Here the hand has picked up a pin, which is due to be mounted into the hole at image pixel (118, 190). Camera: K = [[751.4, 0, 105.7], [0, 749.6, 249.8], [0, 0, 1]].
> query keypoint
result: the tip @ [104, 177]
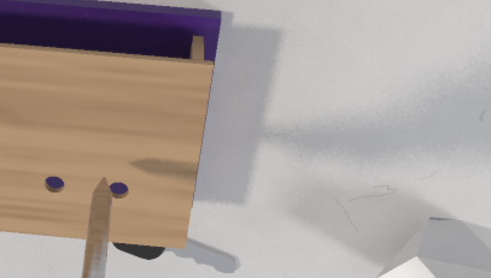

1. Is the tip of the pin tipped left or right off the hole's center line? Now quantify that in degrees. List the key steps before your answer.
Tip at [104, 177]
30 mm back along its center line: [96, 248]
If it were straight, that would be at [92, 249]
The difference has a component of 3.6 px right
At about 4.11 px/mm, that's 3.6 / 4.11 = 0.9 mm
Its rear end leans asin(0.9 / 30) = 2° that way, so its tip points left
Answer: left, 2°
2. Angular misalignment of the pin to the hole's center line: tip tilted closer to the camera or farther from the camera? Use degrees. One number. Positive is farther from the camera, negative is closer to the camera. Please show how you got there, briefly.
If it were straight, the pin would be seen about 36° from end-on
It's seen about 35° from end-on
Its rear end leans 36 - 35 = 1° closer to the camera, so its tip points farther from the camera
Answer: 1
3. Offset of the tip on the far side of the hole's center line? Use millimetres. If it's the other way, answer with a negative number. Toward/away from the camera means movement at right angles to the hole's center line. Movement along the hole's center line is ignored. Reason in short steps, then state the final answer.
Tip at [104, 177], hole at [118, 190]
Gap along the axis ≈ 9.3 mm
Pushed straight in, it lands at [107, 158]
Its miss has a component of 29.8 px closer to the camera
Scale that way ≈ 2.83 px/mm
Offset = 29.8 / 2.83 = 10.5 mm
Answer: -10.5
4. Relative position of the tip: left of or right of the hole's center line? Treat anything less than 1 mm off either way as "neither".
left
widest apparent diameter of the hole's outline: 21 px
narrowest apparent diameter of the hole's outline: 16 px
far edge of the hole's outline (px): [117, 198]
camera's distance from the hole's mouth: 22.0 cm
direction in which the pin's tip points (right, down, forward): [0.06, -0.65, 0.76]
